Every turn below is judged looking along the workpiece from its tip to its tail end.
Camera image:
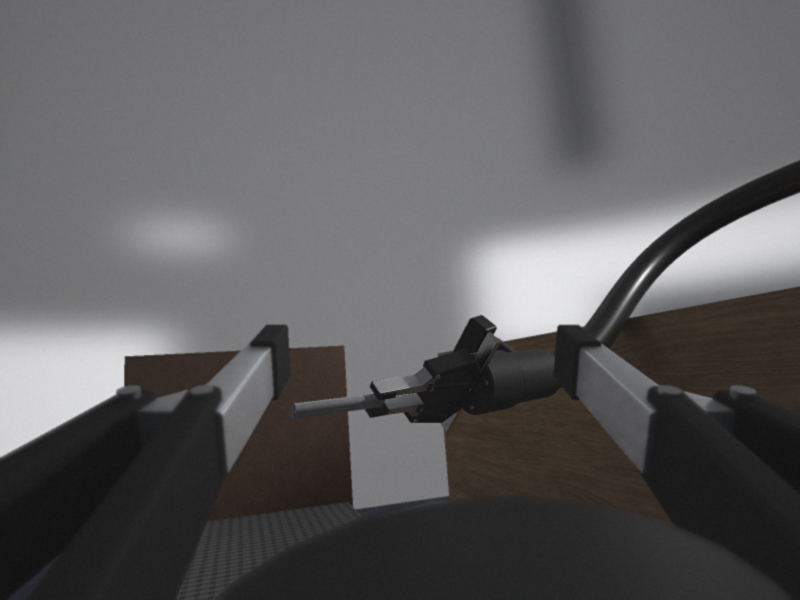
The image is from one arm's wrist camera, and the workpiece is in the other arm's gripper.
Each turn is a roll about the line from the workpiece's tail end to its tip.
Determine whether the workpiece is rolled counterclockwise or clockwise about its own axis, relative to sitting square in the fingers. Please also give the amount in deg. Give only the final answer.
0°
